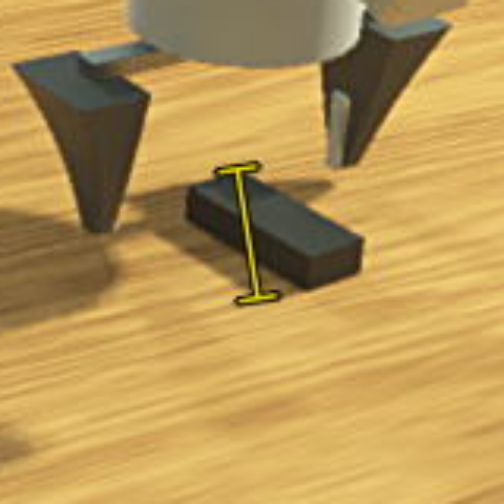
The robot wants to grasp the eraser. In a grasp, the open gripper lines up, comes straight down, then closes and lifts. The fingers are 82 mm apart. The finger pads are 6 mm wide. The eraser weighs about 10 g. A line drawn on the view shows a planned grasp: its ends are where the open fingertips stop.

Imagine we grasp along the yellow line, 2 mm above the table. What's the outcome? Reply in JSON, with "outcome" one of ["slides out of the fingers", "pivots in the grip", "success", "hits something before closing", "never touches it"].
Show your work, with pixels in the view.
Open fingertips: (257, 298) and (237, 169)
Way in: clear.
The fingers overlap it by 9 mm from their tips.
Width at the pads: 41 mm
Once gripped, the pads press on it about 5° from head-on.
Weight: about 10 g
Center of mass: (272, 228), 11 mm horizontally from the middle of where it's gripped
The pads can hold that.
Answer: {"outcome": "success"}
